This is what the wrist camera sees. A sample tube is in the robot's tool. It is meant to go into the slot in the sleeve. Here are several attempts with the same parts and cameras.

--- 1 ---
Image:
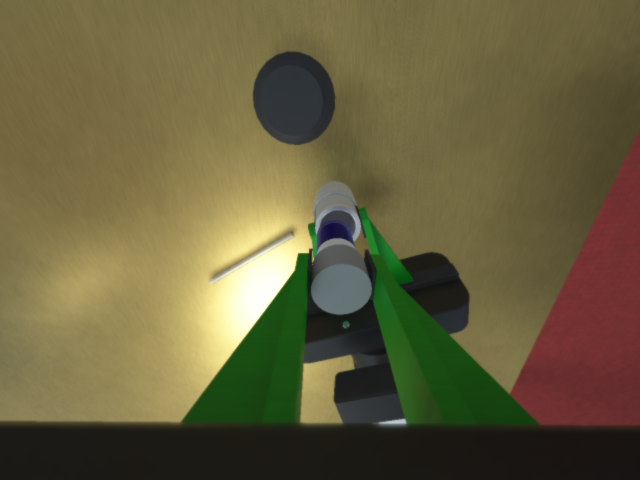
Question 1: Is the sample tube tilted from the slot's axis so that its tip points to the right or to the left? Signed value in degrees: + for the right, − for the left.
-1
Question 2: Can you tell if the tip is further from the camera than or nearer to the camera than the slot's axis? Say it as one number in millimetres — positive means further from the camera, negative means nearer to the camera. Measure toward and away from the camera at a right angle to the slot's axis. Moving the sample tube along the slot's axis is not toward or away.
0
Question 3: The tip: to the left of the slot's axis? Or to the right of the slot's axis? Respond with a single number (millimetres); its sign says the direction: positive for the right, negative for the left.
-2
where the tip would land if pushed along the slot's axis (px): (333, 227)
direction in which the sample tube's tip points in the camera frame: [0.00, -0.42, 0.91]

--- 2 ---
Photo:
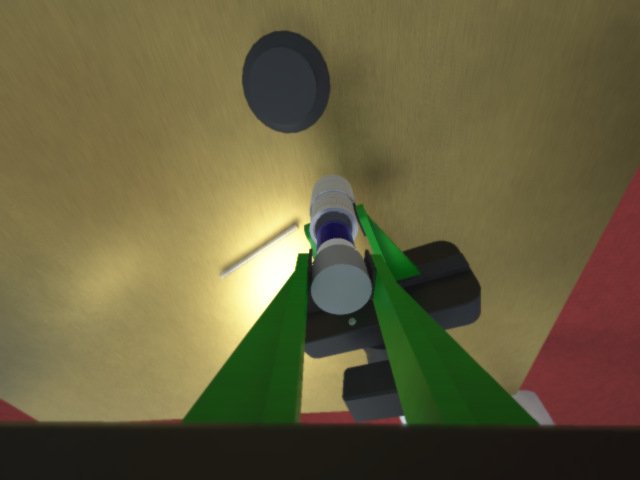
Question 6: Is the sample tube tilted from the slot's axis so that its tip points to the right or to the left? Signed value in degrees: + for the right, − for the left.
-2
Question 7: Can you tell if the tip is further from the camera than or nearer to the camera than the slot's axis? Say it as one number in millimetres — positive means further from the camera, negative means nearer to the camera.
2
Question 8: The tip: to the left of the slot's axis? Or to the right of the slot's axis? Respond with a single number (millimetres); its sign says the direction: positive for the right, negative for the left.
0
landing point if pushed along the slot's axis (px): (333, 232)
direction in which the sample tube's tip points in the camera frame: [0.00, -0.42, 0.91]

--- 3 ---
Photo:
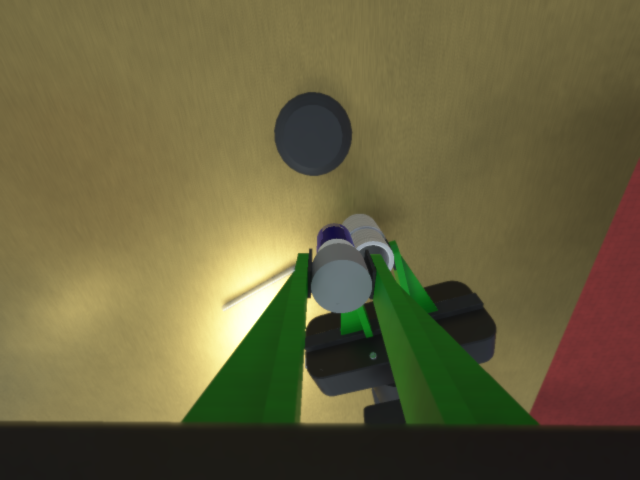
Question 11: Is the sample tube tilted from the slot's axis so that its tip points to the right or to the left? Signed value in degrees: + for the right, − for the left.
0
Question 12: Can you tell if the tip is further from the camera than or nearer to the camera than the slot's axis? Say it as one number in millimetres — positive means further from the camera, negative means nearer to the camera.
-22
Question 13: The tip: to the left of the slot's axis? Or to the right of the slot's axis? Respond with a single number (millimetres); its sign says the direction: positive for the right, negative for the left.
-15
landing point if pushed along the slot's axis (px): (333, 234)
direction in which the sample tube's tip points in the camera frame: [-0.01, -0.36, 0.93]

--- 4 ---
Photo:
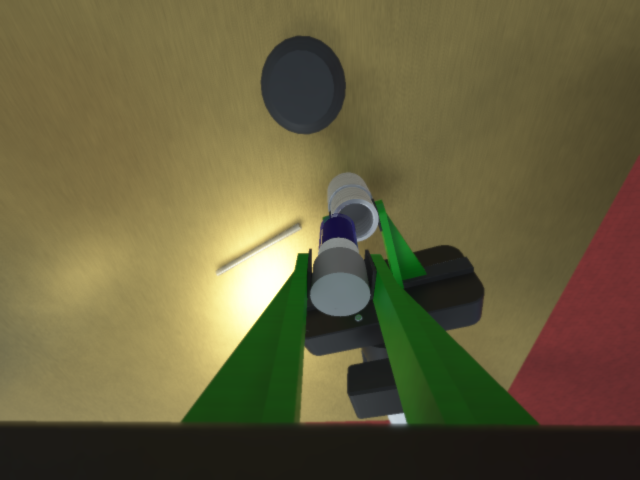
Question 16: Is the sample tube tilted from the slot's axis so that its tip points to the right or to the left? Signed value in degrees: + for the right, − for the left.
3
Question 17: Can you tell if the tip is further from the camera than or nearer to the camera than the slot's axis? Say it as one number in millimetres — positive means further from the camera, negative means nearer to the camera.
-2
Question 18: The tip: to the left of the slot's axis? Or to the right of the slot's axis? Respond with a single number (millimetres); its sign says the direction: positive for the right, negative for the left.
-9
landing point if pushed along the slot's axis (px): (336, 221)
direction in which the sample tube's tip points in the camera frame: [0.04, -0.54, 0.84]

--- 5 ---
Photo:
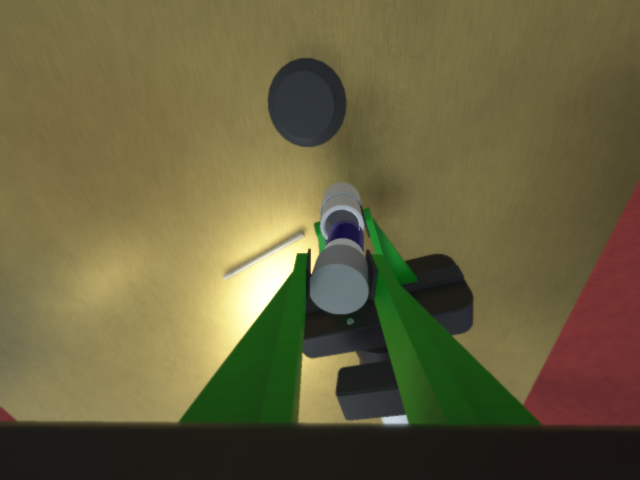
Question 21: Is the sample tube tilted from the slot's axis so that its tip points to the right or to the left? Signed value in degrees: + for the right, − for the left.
5
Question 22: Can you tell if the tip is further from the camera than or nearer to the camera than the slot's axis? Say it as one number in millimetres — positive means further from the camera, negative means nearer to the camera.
-2
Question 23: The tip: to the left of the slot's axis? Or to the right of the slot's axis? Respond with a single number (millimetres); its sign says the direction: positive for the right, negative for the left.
2
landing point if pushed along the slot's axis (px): (345, 223)
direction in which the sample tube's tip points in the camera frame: [0.15, -0.41, 0.90]

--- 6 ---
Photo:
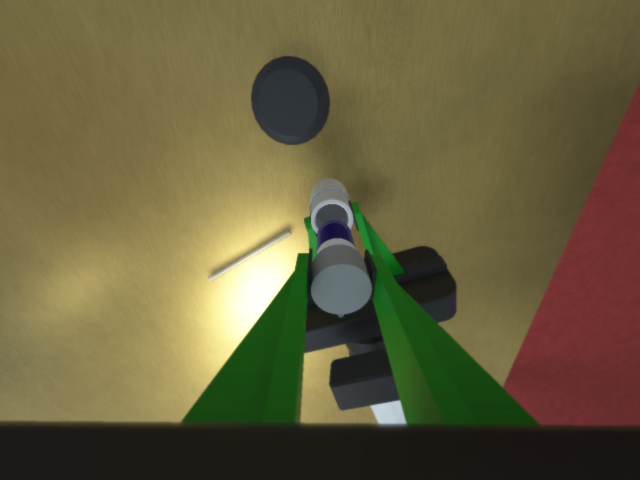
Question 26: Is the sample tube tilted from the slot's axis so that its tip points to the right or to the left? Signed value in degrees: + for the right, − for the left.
0
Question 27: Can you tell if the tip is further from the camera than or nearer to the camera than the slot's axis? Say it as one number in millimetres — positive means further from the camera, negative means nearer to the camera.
0
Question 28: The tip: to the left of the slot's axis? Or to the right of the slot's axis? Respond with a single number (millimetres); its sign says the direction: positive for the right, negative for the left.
0
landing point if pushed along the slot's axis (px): (332, 220)
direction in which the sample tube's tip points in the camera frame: [0.00, -0.42, 0.91]

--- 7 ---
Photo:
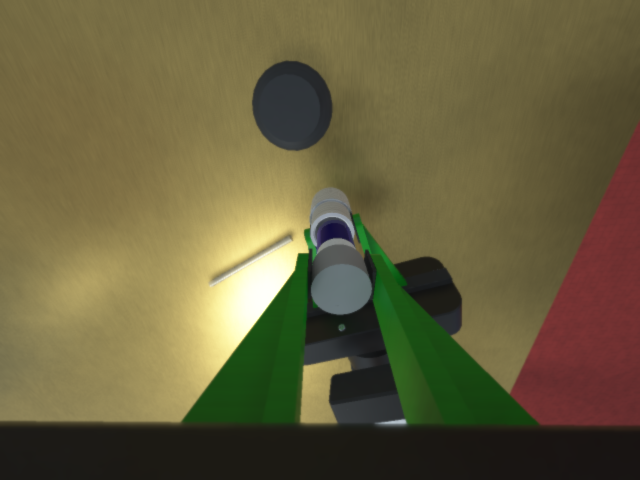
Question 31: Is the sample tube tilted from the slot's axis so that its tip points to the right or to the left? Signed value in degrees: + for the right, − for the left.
-1
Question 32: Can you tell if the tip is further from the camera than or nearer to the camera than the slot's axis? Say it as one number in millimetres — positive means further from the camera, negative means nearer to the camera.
-5
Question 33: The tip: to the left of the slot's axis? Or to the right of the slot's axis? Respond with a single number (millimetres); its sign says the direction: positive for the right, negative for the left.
1
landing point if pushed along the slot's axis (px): (333, 225)
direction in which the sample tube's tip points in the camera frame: [0.00, -0.42, 0.91]

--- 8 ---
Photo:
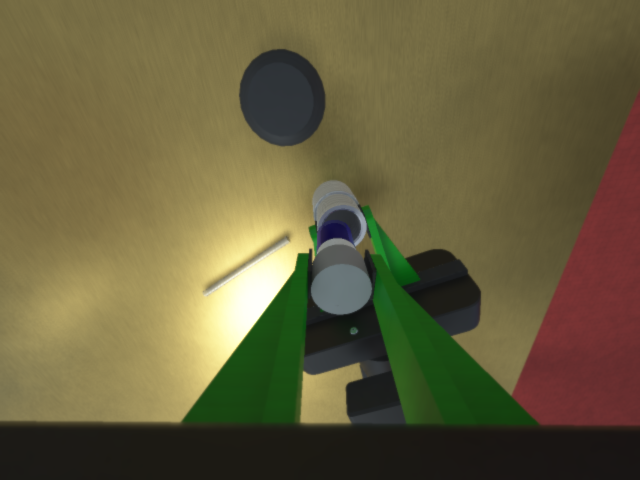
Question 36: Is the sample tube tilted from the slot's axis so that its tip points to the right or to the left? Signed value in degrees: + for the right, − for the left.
2
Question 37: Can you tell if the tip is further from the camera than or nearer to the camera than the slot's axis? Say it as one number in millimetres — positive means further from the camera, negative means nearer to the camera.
2
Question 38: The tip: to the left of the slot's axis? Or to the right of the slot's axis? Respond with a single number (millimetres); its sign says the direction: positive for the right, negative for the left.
-5
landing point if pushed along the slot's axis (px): (333, 234)
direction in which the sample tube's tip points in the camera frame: [0.00, -0.42, 0.91]
